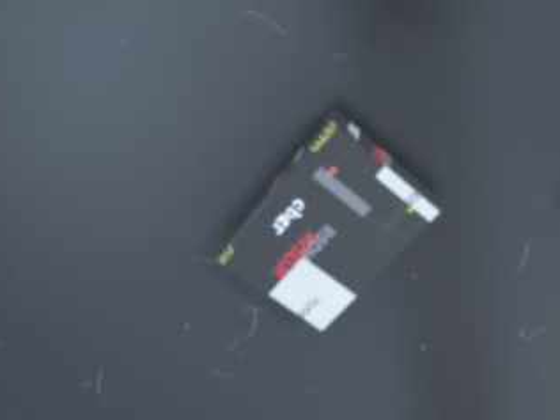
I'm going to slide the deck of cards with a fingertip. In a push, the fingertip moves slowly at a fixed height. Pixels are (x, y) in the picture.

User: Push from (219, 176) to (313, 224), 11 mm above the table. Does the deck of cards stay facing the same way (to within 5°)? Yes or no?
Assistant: Yes
